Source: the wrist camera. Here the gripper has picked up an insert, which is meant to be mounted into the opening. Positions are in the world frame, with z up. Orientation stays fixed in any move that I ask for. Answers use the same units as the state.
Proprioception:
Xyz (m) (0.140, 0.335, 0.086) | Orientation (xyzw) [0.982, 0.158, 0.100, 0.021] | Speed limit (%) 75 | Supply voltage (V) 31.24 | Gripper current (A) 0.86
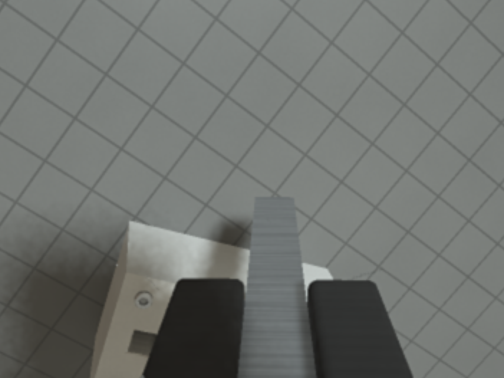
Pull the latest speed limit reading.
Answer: 75%
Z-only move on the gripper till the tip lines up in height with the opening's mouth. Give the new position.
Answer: (0.140, 0.335, 0.081)
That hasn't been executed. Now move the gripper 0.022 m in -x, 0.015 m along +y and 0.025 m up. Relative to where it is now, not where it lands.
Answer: (-0.022, 0.015, 0.025)
